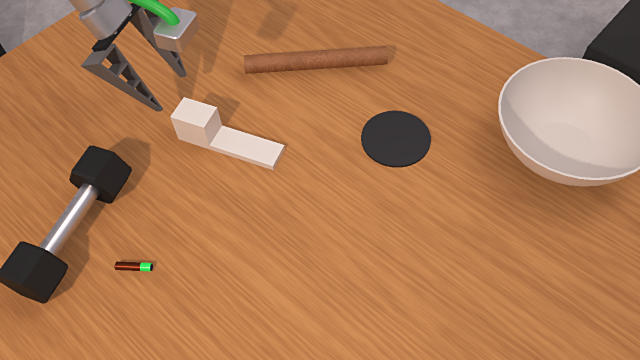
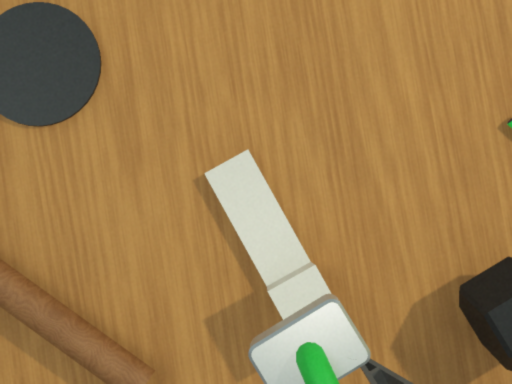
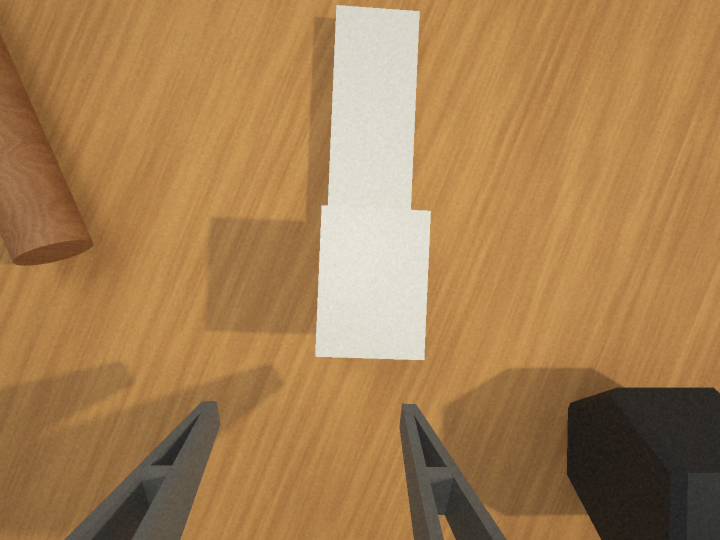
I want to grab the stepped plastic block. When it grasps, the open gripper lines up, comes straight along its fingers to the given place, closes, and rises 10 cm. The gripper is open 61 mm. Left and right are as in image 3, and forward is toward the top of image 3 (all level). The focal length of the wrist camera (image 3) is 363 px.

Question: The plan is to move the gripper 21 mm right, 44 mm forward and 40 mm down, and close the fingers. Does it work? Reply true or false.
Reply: true

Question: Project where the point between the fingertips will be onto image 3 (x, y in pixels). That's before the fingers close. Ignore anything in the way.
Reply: (366, 280)

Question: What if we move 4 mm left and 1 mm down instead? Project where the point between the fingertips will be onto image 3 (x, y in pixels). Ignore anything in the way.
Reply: (299, 412)

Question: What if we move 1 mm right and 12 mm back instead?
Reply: (314, 449)
